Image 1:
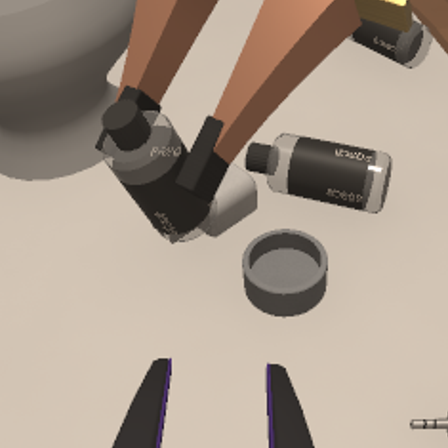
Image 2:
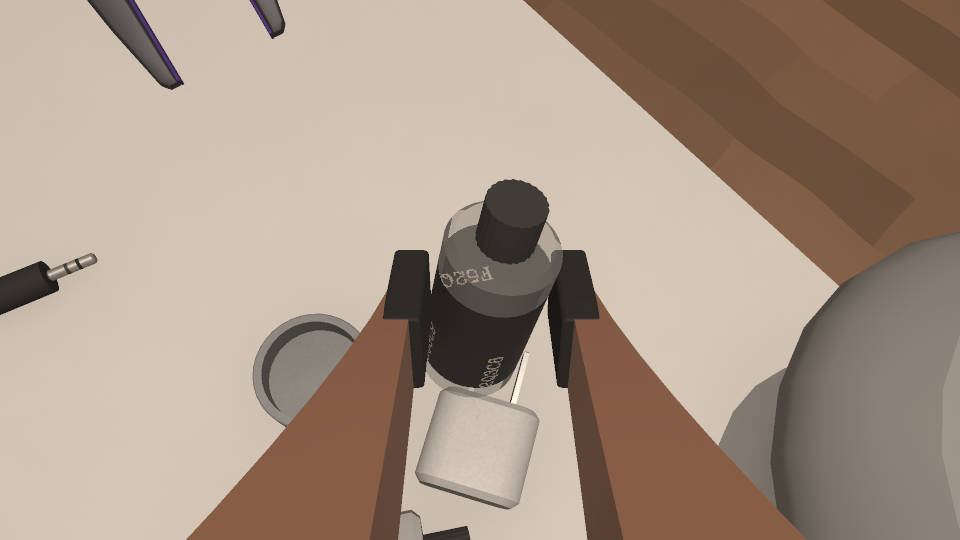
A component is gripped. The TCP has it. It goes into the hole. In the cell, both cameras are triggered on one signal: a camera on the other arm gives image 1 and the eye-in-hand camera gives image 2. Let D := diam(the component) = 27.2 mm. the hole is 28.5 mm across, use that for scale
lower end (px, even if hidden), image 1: (187, 216)
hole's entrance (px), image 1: (285, 259)
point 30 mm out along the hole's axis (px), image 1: (283, 204)
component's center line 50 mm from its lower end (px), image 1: (136, 140)
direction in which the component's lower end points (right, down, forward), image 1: [0.36, 0.52, 0.77]
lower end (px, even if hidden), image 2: (467, 356)
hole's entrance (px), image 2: (312, 369)
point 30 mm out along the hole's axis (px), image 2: (292, 342)
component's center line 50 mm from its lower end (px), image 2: (503, 245)
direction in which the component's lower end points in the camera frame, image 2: [-0.18, 0.59, 0.79]
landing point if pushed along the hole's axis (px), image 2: (466, 361)
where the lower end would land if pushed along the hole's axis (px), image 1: (189, 225)

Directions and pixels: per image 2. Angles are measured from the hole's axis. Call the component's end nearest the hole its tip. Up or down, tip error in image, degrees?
Down 16°

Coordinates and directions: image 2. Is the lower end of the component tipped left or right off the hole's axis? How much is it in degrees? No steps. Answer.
left, 6°

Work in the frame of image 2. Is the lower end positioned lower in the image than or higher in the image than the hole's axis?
higher

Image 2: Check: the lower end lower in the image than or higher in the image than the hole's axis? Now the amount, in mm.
higher, 3 mm

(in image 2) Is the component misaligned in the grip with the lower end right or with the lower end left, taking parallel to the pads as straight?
left
